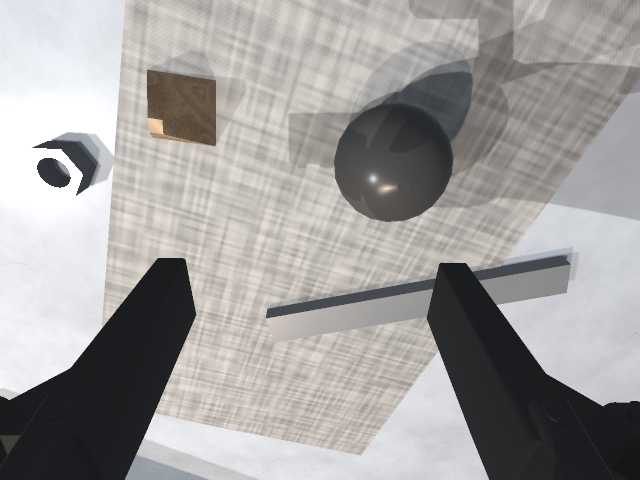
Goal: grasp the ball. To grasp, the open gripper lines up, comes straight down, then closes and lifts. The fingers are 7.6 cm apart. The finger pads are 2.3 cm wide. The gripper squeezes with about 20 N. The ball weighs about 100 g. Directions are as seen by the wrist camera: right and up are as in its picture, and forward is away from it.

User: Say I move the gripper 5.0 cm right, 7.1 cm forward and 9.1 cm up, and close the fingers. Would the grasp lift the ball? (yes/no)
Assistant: no

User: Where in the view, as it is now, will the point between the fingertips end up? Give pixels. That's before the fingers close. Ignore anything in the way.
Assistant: [413, 93]
